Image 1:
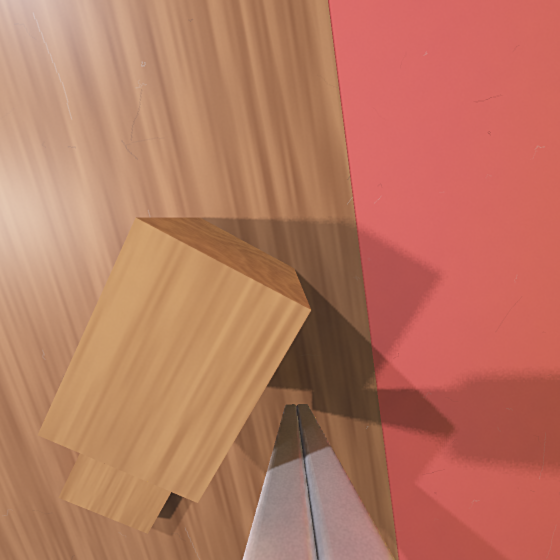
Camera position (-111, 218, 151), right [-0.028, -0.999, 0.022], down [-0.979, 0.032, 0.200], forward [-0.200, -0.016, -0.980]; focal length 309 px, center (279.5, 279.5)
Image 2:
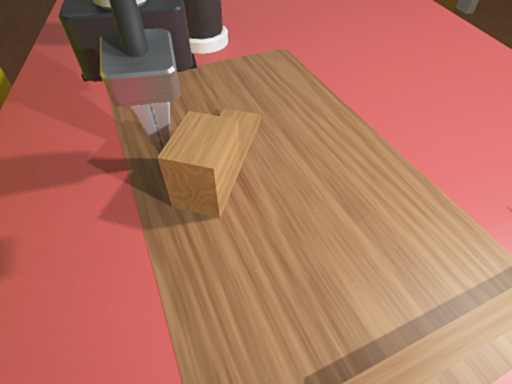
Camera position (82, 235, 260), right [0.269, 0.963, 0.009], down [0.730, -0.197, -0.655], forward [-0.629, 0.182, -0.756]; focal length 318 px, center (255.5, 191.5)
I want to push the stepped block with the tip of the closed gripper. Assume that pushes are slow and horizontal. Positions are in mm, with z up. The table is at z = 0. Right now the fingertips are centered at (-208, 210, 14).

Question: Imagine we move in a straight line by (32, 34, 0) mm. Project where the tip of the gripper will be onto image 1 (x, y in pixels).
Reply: (223, 355)

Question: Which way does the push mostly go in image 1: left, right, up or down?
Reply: left

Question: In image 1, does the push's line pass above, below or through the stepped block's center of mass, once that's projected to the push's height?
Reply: Through it

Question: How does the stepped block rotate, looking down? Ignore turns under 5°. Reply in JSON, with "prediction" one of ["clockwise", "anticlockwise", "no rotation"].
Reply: {"prediction": "no rotation"}
